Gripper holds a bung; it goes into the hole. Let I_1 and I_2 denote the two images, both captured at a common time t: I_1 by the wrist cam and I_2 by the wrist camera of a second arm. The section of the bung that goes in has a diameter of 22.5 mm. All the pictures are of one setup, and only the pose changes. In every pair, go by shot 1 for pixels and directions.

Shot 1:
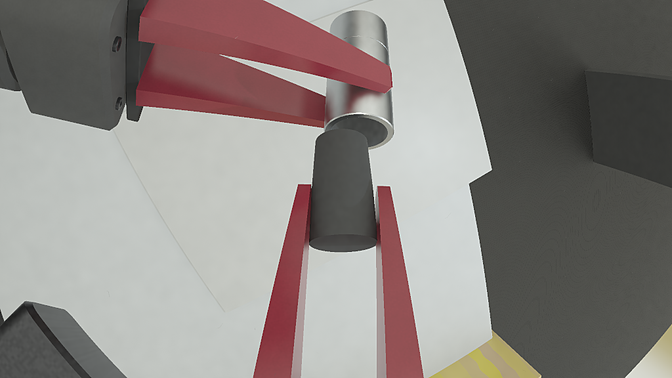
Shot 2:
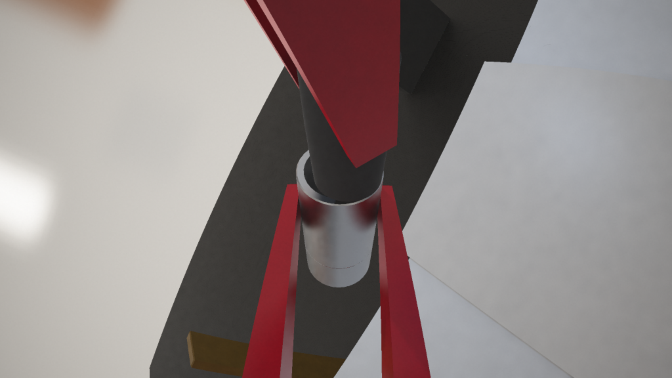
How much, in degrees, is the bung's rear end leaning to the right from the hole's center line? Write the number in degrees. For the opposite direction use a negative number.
+2.5
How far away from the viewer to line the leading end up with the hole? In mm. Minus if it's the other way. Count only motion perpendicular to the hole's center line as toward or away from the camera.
+1.0
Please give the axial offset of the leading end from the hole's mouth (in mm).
4.9 mm

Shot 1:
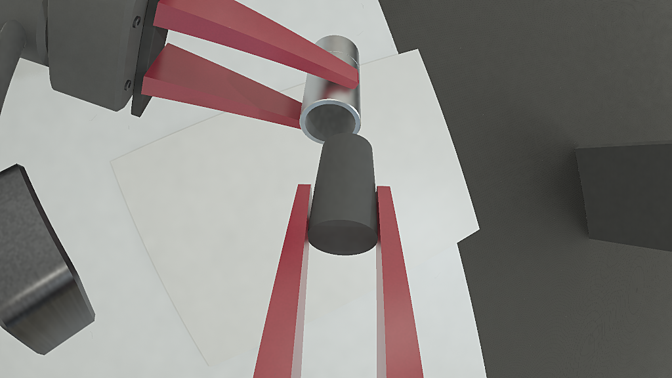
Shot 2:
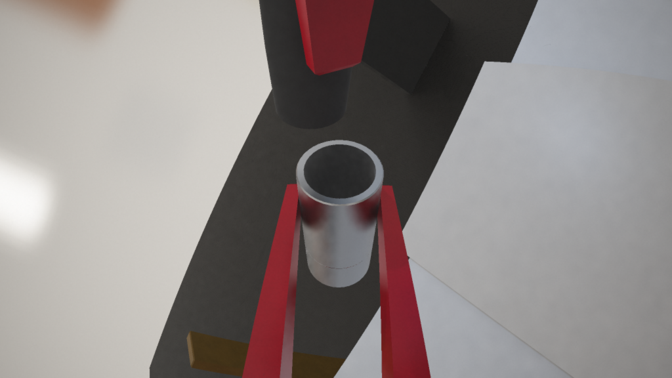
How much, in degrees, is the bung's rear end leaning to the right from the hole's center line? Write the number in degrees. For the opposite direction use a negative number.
-1.5
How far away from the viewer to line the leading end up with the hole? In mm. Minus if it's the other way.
+5.6
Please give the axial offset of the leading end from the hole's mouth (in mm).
22.4 mm

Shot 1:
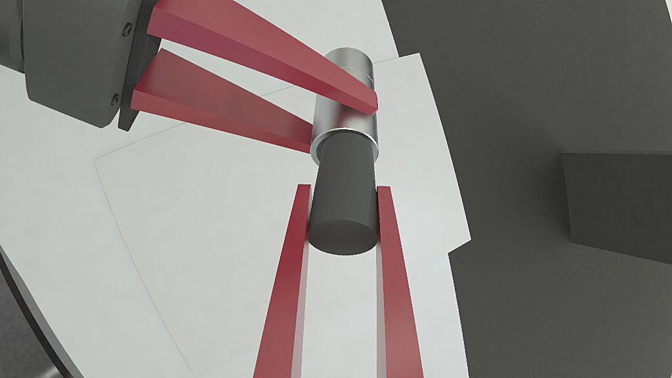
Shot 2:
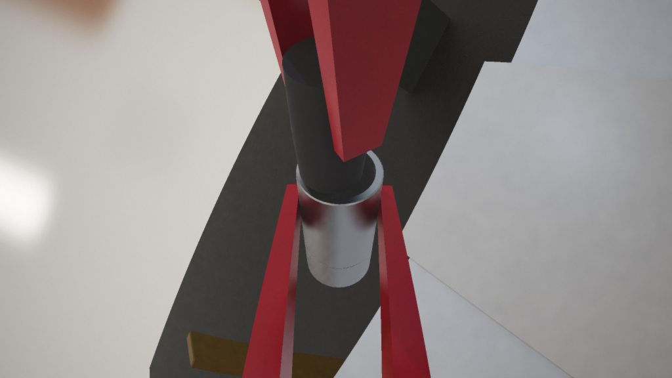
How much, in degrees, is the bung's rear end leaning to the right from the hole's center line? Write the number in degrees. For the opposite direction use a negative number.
-1.8
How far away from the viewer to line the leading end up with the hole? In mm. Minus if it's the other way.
+2.4
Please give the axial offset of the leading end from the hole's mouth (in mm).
0.8 mm

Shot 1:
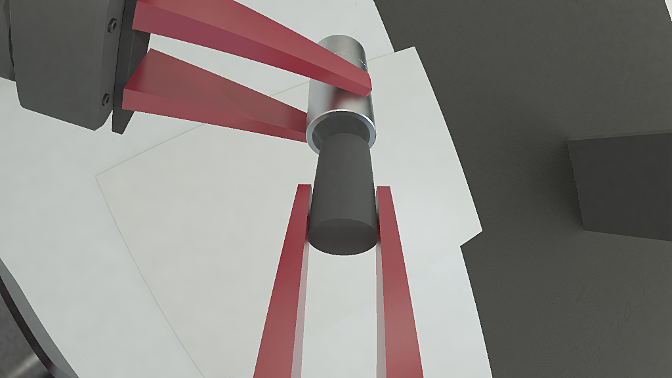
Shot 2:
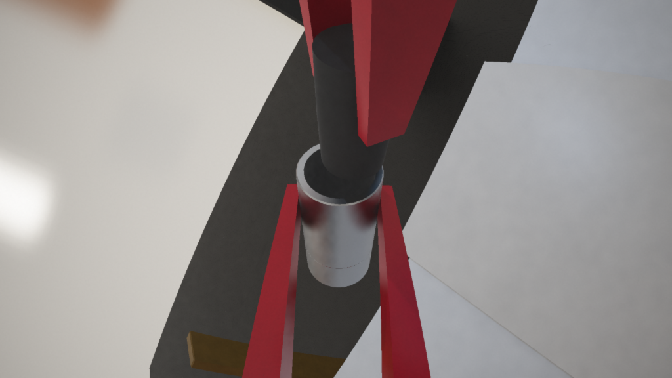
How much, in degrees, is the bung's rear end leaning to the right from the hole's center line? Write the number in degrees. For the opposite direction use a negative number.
-2.5
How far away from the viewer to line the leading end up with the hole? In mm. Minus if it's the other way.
-5.4
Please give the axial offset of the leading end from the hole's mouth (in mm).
2.8 mm

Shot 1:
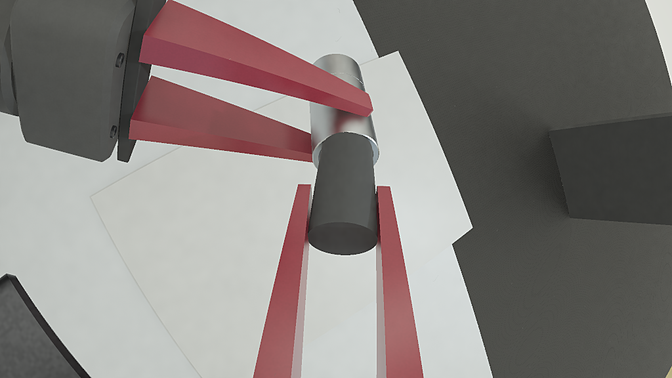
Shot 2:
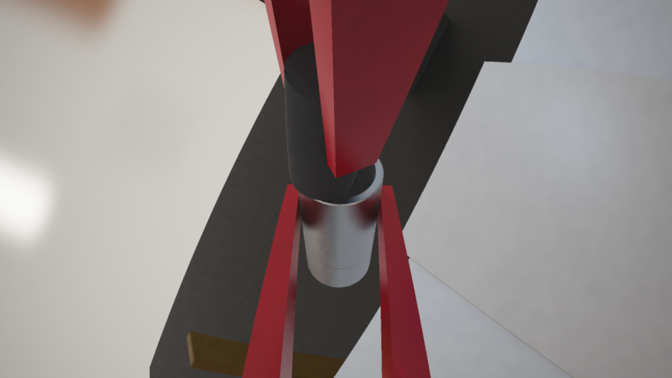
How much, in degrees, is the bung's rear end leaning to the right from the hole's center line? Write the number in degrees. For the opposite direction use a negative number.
-8.2
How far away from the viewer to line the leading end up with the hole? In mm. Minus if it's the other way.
+6.1
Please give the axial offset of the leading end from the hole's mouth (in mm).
1.6 mm
